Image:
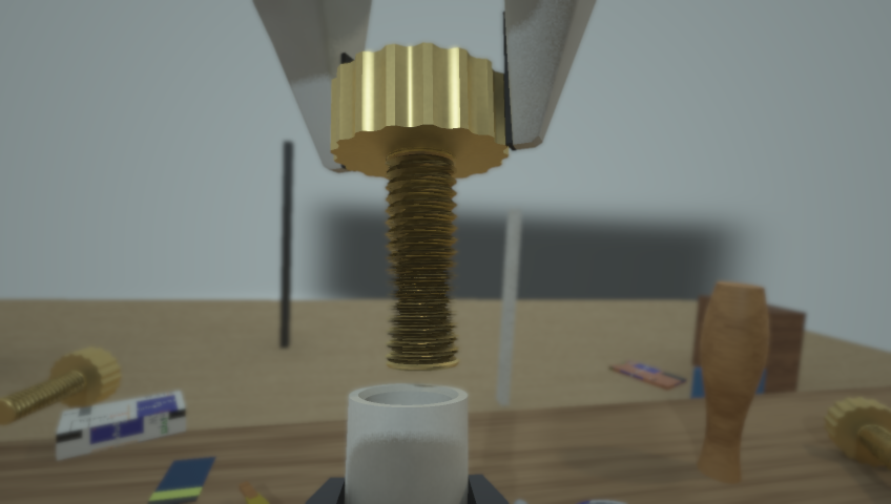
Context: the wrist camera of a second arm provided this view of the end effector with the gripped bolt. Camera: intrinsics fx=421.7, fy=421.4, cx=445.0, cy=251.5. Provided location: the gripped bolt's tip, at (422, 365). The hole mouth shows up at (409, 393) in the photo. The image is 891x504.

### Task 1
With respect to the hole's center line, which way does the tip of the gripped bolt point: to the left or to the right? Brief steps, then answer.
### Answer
Tip at (422, 365)
50 mm back along its center line: (420, 133)
If it were straight, that would be at (426, 136)
The difference has a component of 6.1 px to the left
At about 4.5 px/mm, that's 6.1 / 4.5 = 1.4 mm
Its tail end leans asin(1.4 / 50) = 2° that way, so its tip points to the right
Answer: Right
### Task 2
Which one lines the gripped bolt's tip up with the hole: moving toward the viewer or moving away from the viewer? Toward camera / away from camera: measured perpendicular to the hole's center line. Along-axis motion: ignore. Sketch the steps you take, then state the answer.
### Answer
Tip at (422, 365), hole at (409, 393)
Gap along the axis ≈ 4.8 mm
Pushed straight in, it lands at (422, 388)
Its miss has a component of 4.8 px away from the viewer
Scale that way ≈ 0.98 px/mm
Offset = 4.8 / 0.98 = 4.9 mm
Answer: Toward
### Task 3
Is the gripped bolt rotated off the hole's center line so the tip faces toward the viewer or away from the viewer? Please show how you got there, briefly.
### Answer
Tip at (422, 365)
50 mm back along its center line: (420, 133)
If it were straight, that would be at (426, 136)
The difference has a component of 2.8 px toward the viewer
At about 1.81 px/mm, that's 2.8 / 1.81 = 1.5 mm
Its tail end leans asin(1.5 / 50) = 2° that way, so its tip points away from the viewer
Answer: Away
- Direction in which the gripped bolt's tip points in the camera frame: [0.01, 1.00, -0.10]
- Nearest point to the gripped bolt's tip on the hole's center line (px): (409, 368)
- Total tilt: 2°
